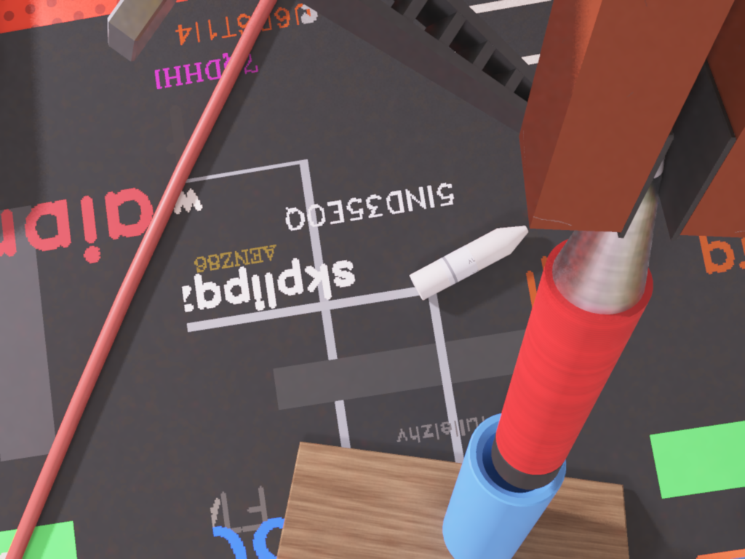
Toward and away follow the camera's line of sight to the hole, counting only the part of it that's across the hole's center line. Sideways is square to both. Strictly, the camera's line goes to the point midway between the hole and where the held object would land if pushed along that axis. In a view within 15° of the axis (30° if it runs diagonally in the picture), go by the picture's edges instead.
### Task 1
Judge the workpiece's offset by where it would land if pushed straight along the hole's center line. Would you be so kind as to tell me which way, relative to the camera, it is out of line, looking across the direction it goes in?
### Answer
Toward the camera

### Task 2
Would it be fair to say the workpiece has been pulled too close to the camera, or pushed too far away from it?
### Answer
pulled

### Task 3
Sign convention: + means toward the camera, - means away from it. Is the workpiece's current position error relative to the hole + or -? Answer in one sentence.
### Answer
The error is +.

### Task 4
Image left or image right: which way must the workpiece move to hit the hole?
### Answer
Image left

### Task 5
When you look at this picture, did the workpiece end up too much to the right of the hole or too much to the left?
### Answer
right

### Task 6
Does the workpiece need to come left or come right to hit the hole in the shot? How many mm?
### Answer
Left, 1.7 mm

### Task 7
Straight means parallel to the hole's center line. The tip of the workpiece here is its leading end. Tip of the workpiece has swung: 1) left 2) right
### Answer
2

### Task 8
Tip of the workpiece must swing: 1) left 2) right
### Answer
1
